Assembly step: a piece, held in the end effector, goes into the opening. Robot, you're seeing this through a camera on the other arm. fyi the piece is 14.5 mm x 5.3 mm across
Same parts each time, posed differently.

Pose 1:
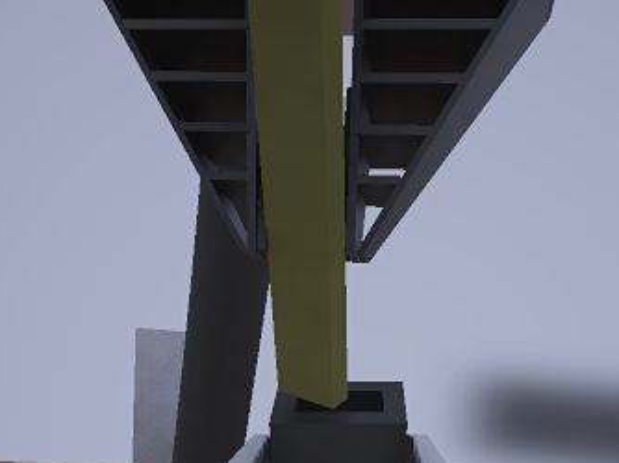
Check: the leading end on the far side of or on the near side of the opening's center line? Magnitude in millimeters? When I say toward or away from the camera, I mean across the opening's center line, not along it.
Near side, 0.9 mm
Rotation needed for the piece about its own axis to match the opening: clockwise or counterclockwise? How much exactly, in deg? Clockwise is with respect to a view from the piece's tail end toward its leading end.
Counterclockwise, 34 degrees
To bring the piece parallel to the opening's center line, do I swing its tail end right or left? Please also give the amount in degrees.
0 degrees
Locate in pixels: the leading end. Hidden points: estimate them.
(312, 394)
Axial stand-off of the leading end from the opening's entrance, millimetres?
2.2 mm

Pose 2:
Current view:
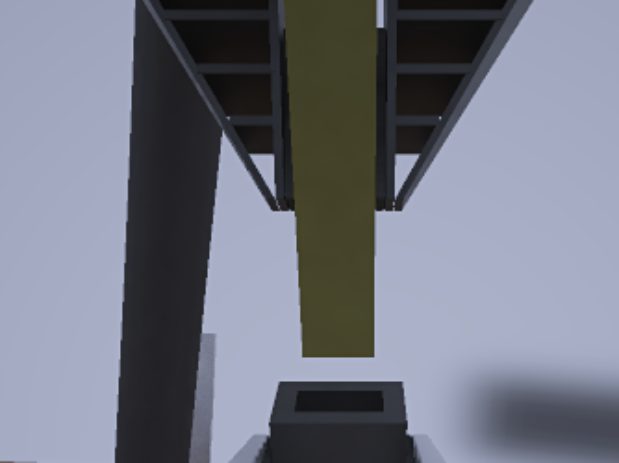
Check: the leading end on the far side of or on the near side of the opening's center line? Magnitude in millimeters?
0.0 mm
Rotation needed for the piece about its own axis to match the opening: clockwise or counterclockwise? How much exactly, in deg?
0 degrees
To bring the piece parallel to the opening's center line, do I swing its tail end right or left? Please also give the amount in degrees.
0 degrees
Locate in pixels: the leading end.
(338, 352)
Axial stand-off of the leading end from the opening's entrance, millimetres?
11.4 mm

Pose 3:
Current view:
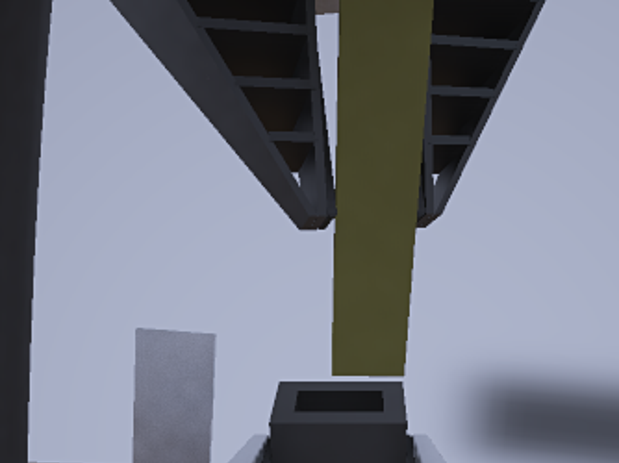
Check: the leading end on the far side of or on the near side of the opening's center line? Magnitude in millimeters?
Near side, 4.0 mm
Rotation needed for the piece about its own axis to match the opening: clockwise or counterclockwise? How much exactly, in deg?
Clockwise, 4 degrees
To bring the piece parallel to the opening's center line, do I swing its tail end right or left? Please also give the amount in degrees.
Left, 2 degrees
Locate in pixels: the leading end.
(367, 371)
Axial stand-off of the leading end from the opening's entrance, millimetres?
8.9 mm

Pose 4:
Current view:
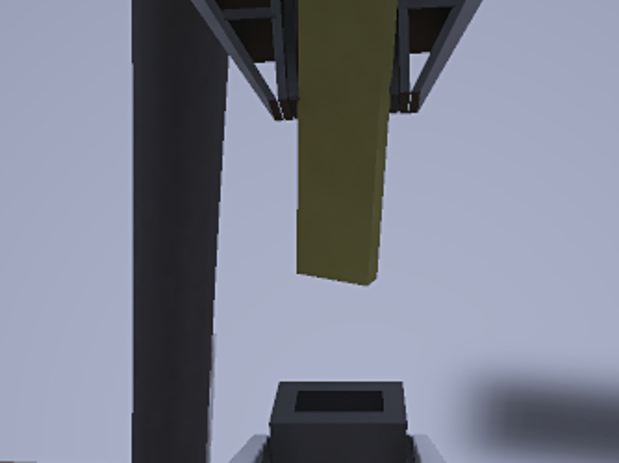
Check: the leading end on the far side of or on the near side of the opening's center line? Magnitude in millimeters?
Near side, 1.7 mm
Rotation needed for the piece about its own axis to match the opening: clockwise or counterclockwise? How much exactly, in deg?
Counterclockwise, 21 degrees
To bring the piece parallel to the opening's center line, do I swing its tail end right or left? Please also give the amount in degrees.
Left, 3 degrees
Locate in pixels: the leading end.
(336, 276)
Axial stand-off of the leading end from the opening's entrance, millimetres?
27.9 mm

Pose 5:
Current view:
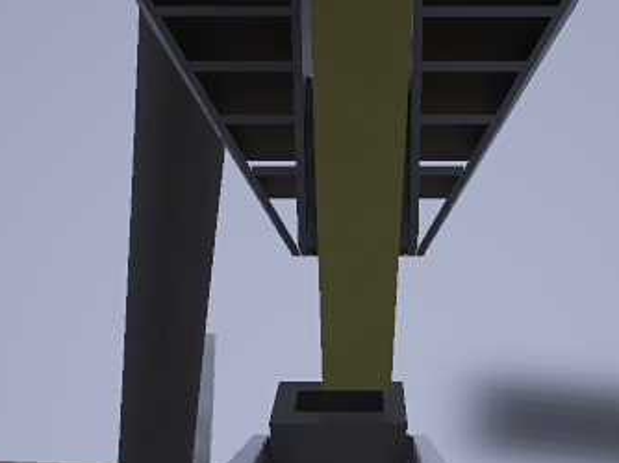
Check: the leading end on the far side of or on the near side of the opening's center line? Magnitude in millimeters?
Far side, 0.7 mm
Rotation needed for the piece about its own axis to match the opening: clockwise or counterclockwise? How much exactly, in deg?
Clockwise, 2 degrees
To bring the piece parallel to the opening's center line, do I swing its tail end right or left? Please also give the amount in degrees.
Left, 1 degree
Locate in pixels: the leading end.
(356, 382)
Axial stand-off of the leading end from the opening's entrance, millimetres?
4.1 mm

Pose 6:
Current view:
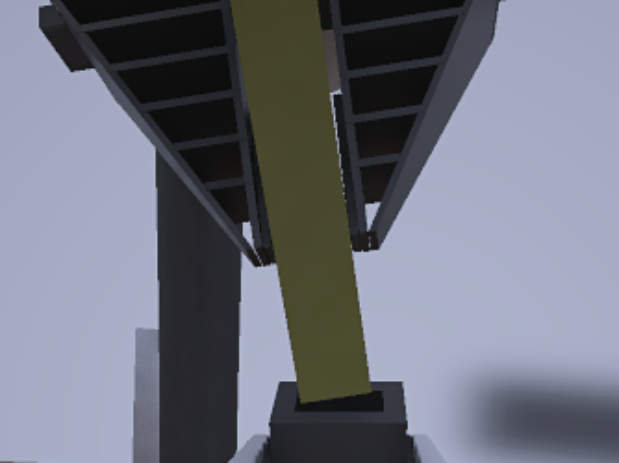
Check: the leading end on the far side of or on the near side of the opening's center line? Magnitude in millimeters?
Near side, 5.2 mm
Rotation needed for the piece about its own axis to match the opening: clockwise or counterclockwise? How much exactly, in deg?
Clockwise, 6 degrees
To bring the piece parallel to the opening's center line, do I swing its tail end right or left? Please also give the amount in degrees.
Right, 7 degrees
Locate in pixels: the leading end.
(335, 394)
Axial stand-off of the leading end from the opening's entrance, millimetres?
4.2 mm

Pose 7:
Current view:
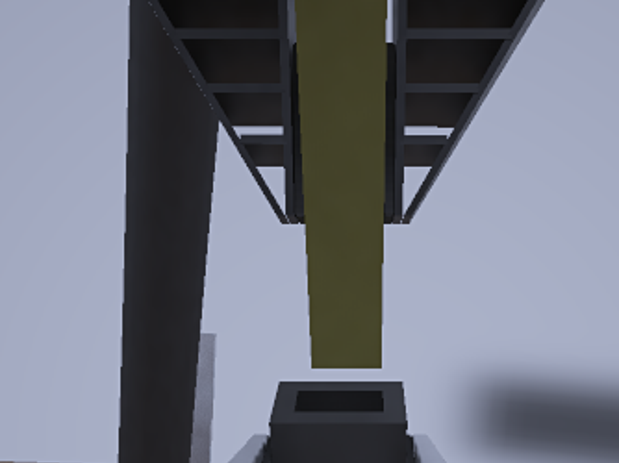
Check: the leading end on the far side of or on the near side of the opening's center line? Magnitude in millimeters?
Far side, 1.1 mm
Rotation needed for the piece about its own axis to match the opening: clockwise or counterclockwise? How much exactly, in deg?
0 degrees
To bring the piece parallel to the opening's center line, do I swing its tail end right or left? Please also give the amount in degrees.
0 degrees
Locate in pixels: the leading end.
(346, 363)
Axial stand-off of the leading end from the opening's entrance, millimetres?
8.4 mm

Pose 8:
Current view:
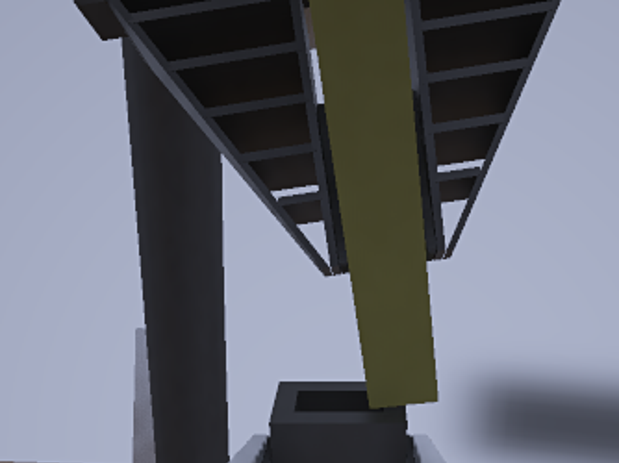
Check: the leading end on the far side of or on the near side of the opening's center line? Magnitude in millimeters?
Near side, 1.2 mm
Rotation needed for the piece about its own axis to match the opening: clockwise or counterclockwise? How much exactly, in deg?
Counterclockwise, 2 degrees
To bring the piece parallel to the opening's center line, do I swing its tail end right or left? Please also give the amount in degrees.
Right, 8 degrees
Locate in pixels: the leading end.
(403, 399)
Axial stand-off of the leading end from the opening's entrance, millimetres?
1.1 mm
